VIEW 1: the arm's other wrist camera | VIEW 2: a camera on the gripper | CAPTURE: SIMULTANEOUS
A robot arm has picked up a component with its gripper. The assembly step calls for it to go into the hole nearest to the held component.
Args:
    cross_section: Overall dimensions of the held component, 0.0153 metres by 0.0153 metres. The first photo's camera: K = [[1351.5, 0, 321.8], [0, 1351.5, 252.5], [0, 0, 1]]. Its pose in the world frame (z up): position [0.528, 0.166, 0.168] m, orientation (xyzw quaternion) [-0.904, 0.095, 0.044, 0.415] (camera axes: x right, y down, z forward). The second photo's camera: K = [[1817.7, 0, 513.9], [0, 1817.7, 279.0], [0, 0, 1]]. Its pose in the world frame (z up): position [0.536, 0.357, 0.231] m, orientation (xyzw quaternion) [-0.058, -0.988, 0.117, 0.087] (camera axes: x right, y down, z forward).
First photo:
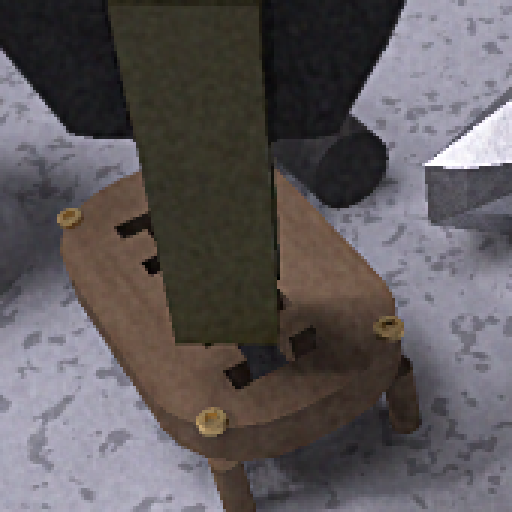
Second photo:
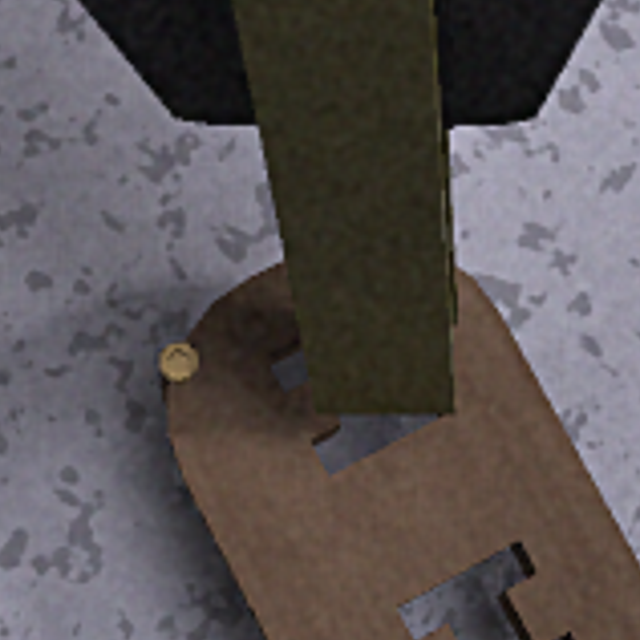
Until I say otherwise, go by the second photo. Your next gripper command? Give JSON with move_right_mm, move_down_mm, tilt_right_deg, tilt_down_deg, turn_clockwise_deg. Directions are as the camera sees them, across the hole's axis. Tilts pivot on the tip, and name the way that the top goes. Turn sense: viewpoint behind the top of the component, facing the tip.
{"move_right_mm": -2.7, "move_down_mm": 1.6, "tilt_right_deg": 9, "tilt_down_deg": 17, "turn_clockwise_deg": -31}

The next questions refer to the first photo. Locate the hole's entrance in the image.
(258, 337)

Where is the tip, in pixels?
(228, 300)

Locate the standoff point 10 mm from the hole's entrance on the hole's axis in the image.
(246, 291)

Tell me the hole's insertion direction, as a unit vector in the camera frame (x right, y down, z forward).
[0.16, 0.74, 0.65]

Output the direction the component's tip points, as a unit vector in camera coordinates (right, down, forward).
[0.00, 0.52, 0.85]

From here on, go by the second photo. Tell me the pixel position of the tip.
(388, 355)

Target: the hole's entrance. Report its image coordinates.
(357, 385)

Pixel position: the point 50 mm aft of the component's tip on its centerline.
(354, 81)

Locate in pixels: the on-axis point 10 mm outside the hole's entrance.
(364, 368)

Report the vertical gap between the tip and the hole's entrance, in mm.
10.1 mm

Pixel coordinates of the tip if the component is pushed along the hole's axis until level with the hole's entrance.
(380, 372)

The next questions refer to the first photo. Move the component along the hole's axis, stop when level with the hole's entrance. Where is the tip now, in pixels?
(241, 346)
